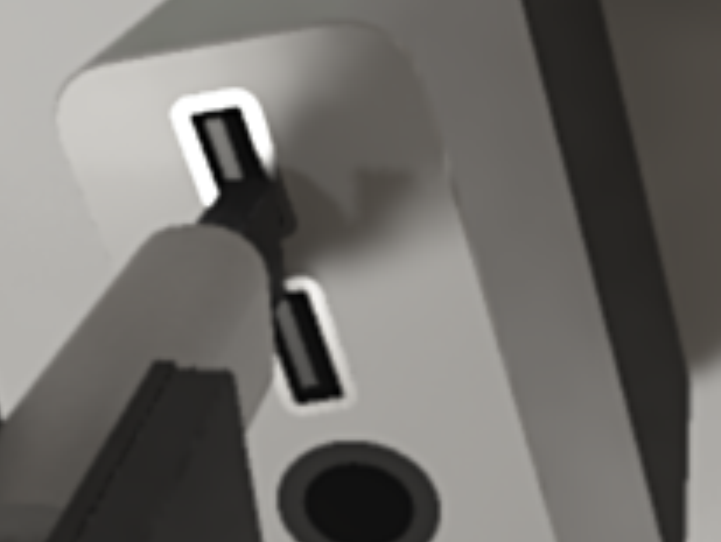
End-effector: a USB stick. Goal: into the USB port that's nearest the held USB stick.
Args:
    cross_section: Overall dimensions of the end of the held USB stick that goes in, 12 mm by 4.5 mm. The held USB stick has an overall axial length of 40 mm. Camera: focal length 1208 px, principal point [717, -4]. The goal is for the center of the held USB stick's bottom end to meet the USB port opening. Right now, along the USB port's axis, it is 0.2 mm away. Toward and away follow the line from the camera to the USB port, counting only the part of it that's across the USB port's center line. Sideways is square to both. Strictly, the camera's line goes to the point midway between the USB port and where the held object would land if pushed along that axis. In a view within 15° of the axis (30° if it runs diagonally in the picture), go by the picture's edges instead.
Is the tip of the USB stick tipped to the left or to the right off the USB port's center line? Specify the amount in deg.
1° left
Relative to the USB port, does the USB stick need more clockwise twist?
No.
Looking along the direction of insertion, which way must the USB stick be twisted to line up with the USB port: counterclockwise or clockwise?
counterclockwise
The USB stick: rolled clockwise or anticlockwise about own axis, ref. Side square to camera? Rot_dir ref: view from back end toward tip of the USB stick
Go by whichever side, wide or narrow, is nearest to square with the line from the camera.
Anticlockwise
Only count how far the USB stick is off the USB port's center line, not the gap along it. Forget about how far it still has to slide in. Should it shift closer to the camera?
Yes
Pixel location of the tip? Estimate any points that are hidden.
[257, 235]
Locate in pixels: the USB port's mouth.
[236, 170]
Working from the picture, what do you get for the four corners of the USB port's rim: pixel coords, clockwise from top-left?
[185, 111], [242, 102], [286, 226], [231, 235]
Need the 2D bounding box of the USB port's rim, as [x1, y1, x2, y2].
[185, 102, 286, 235]
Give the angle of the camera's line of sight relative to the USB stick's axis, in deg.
36
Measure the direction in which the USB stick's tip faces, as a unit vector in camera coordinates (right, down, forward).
[-0.03, -0.35, 0.94]
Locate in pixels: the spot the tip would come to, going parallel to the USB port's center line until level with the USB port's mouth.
[258, 234]
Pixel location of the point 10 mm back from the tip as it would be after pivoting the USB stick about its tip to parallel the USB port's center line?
[214, 299]
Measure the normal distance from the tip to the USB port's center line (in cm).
0.67
